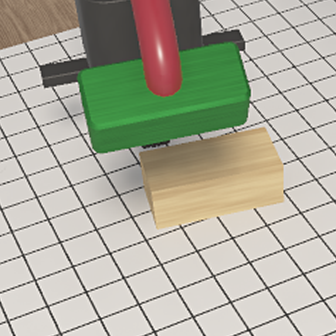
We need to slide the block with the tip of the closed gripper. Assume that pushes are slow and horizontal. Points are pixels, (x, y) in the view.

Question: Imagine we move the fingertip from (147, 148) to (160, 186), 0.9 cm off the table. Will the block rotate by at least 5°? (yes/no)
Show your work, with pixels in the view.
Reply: In the view, it goes mostly down.
The center of mass is at (211, 177). Projected to the push's height, it's at (212, 182).
The push's line passes left of the center of mass.
Pushing down, left of the center of mass, turns it counterclockwise.
Answer: yes
